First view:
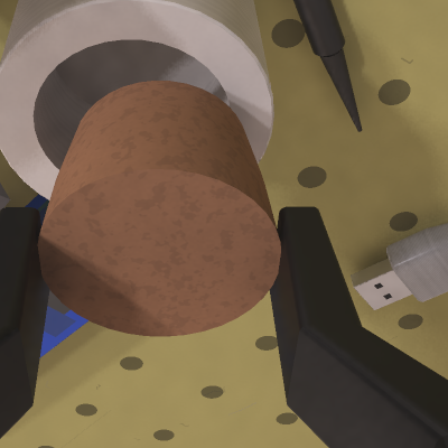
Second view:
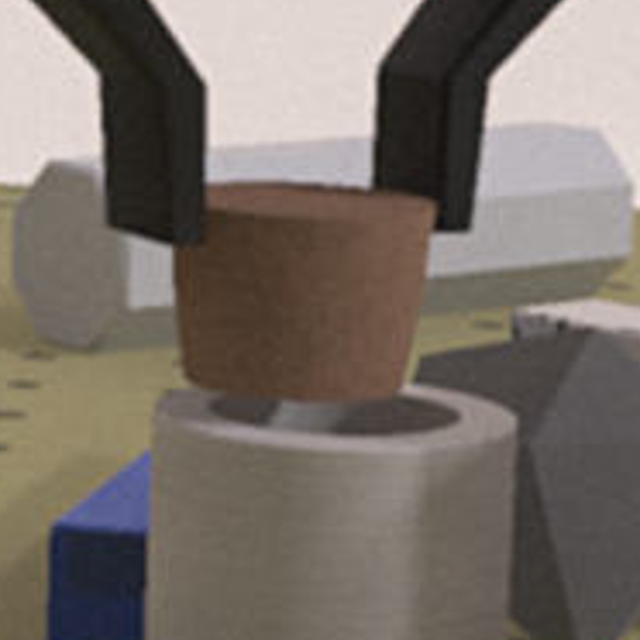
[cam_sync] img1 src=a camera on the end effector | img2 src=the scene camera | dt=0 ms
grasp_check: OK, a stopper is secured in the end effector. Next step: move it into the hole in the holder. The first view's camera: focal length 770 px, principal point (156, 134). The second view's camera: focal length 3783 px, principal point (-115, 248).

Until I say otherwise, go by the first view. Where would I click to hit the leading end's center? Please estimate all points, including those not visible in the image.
(160, 152)

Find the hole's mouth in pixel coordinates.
(132, 124)

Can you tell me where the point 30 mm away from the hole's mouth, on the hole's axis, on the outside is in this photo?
(126, 265)

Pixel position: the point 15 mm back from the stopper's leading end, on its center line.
(159, 218)

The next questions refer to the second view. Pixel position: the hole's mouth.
(334, 410)

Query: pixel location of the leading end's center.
(292, 381)

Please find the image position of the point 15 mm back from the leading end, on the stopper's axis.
(298, 263)

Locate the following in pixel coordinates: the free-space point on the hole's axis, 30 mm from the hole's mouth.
(343, 175)

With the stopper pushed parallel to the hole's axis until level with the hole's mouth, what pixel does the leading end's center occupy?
(291, 408)

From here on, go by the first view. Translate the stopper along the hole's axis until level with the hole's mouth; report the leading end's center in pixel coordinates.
(160, 138)

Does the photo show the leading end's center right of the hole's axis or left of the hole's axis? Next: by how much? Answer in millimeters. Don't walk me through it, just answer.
4.6 mm right

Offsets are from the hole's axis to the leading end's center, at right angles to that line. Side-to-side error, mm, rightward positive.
4.6 mm

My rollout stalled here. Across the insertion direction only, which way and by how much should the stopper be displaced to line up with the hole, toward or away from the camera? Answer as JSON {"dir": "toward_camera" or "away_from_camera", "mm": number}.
{"dir": "toward_camera", "mm": 2.7}

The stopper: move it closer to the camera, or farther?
Closer

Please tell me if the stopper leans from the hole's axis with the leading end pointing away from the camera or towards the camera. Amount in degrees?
0°
